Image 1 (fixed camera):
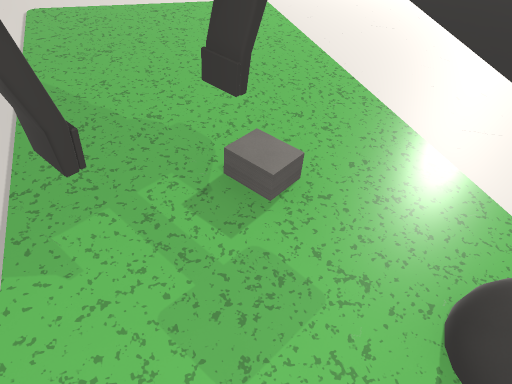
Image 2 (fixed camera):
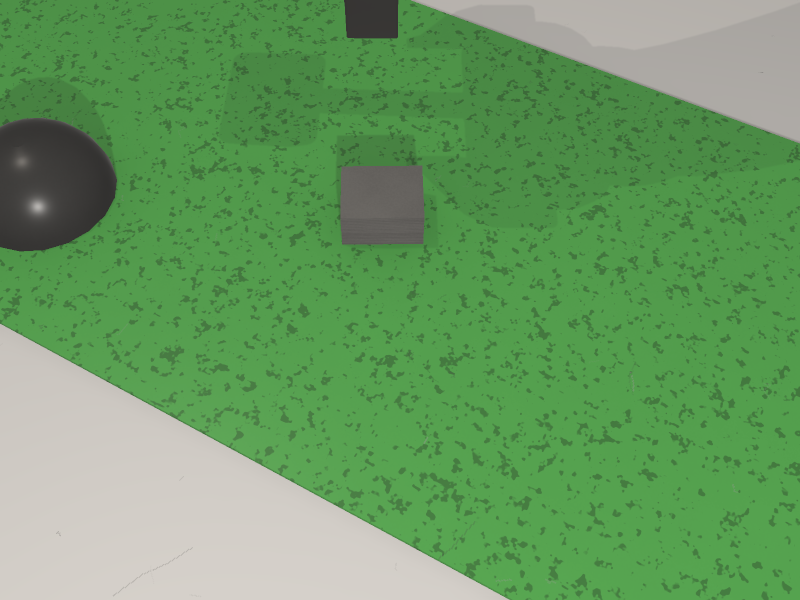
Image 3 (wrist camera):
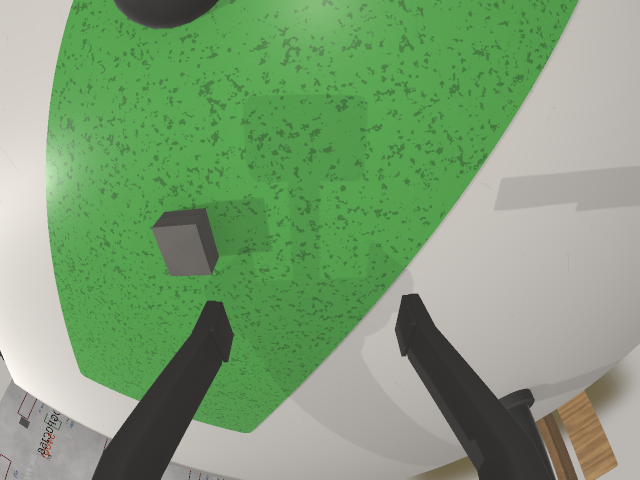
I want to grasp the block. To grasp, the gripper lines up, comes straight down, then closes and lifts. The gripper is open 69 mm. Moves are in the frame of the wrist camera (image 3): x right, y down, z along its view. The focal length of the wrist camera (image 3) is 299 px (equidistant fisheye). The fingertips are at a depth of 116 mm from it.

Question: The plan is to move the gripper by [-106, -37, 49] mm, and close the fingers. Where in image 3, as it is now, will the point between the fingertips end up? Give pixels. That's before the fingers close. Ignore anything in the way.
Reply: [145, 230]

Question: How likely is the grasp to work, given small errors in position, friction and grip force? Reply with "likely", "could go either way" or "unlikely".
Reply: unlikely

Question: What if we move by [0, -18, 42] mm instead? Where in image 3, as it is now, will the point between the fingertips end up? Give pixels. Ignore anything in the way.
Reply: [314, 264]

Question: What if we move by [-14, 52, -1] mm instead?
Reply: [282, 425]

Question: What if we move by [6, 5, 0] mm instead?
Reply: [327, 329]

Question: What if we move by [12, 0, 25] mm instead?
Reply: [339, 304]
